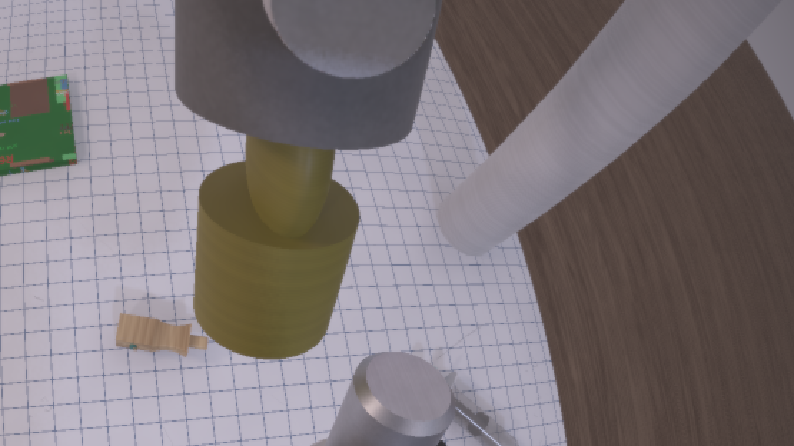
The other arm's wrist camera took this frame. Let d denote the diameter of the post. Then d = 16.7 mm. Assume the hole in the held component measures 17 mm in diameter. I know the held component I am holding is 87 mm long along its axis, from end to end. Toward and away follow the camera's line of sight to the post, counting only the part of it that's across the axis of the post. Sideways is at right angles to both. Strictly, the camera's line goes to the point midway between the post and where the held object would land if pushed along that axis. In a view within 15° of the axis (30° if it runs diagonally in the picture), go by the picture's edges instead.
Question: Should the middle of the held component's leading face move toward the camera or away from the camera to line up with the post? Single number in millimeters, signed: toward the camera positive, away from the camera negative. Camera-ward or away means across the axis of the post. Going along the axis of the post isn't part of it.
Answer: 4.1
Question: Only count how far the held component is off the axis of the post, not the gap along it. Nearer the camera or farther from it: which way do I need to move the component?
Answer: Nearer the camera.
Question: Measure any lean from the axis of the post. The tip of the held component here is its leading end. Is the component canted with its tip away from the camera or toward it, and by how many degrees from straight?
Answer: Tip away from the camera, 4°
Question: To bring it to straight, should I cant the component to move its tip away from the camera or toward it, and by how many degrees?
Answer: Tip toward the camera, 4°
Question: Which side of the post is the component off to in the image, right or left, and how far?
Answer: Left, 25.0 mm
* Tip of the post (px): [409, 384]
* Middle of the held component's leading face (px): [261, 308]
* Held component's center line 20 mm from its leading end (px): [280, 199]
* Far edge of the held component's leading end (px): [281, 268]
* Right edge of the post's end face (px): [450, 400]
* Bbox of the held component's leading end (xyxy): [193, 264, 328, 360]
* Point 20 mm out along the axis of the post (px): [459, 275]
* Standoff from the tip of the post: 1.1 mm
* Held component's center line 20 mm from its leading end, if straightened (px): [281, 194]
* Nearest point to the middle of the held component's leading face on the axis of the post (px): [411, 379]
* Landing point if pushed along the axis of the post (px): [260, 313]
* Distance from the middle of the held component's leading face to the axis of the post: 25.3 mm
